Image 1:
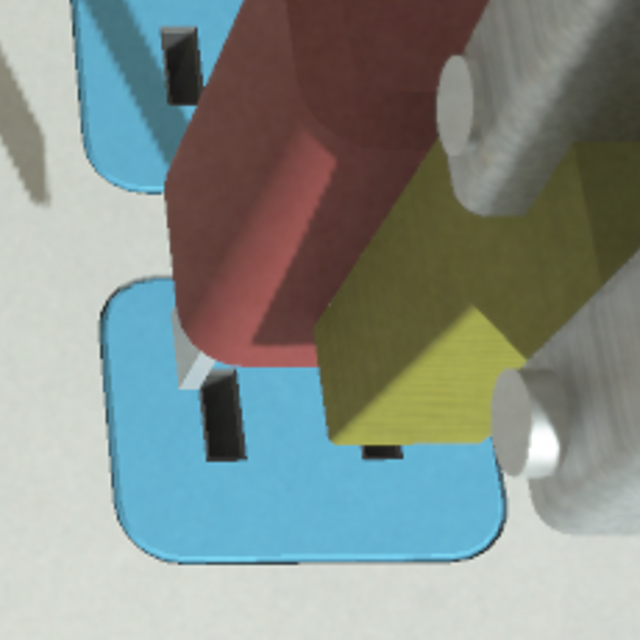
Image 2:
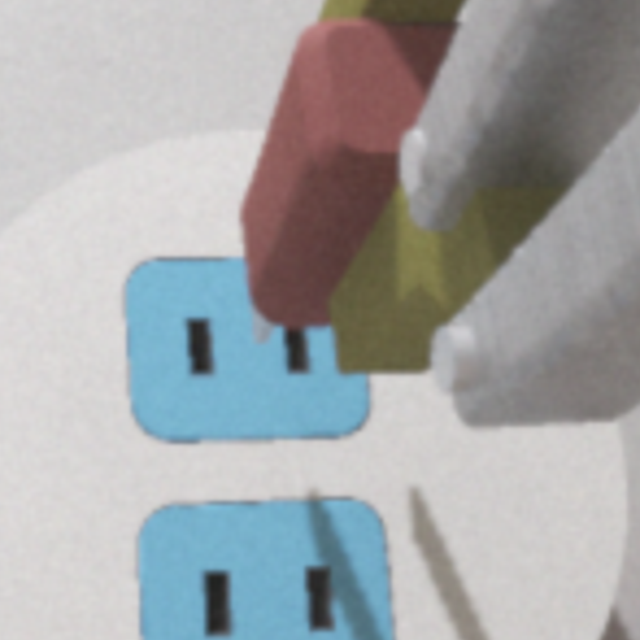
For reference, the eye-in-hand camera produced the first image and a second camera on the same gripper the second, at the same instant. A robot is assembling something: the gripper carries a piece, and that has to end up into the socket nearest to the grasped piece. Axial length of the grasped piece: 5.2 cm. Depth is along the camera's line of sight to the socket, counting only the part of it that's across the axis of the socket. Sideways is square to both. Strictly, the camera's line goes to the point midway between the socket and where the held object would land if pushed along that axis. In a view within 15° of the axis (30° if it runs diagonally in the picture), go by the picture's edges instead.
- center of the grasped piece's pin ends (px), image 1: (265, 352)
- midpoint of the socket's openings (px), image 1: (298, 413)
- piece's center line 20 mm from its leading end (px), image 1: (339, 241)
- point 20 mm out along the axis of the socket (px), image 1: (368, 317)
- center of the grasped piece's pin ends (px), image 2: (308, 319)
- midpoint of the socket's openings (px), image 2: (248, 346)
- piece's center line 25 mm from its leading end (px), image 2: (359, 226)
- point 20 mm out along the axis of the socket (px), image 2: (281, 283)
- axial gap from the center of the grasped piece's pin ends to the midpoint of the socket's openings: 11.1 mm
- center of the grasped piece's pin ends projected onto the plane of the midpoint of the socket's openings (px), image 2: (288, 352)
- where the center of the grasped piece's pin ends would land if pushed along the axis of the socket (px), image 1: (233, 403)
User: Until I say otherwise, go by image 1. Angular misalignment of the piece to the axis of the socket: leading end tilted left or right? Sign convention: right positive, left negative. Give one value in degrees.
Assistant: -1
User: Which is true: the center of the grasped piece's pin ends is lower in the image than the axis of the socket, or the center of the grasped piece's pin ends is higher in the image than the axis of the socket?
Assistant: higher
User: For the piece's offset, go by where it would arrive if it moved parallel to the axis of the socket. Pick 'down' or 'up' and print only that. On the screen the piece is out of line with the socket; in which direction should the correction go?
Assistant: down
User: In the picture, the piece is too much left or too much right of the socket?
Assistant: Too much left
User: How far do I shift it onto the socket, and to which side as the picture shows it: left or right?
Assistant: 5.2 mm to the right
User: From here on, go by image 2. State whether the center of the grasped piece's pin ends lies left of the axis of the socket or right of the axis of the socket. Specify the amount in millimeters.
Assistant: 4.9 mm right
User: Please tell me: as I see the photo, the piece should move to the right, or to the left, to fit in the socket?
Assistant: To the left
